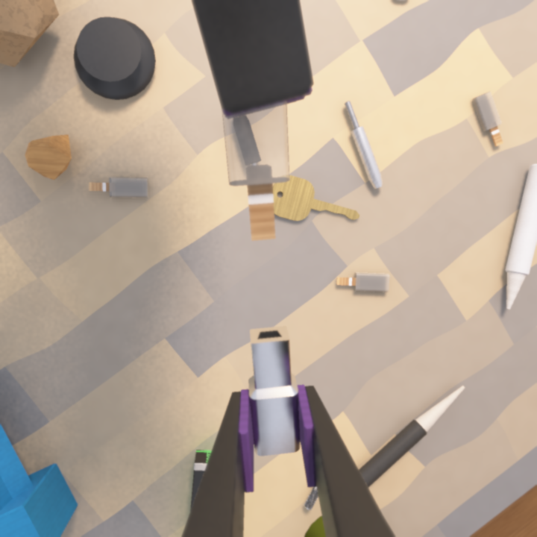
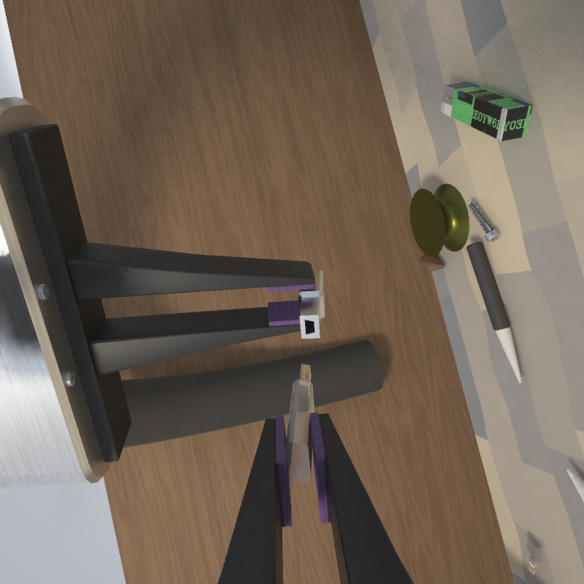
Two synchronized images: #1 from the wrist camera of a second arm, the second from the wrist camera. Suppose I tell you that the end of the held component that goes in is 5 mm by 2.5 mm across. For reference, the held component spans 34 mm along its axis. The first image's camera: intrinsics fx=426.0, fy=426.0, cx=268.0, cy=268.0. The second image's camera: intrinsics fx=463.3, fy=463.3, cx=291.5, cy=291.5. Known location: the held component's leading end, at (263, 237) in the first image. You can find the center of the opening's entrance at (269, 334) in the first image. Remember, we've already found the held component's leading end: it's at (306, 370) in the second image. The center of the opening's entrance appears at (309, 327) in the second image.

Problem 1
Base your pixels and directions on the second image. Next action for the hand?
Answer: It's lined up and straight, so slide it straight in.
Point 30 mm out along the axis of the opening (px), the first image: (260, 211)
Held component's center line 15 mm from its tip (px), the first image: (258, 166)
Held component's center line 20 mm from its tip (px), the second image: (302, 418)
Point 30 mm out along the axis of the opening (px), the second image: (305, 382)
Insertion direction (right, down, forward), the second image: [0.08, -0.44, 0.89]
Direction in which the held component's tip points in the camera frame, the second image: [0.08, -0.44, 0.89]
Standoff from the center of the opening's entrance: 0.024 m
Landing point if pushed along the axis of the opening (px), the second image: (309, 327)
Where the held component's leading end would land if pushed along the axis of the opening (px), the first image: (269, 334)
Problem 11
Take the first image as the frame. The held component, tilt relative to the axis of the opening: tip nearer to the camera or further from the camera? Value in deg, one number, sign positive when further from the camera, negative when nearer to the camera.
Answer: 0.2
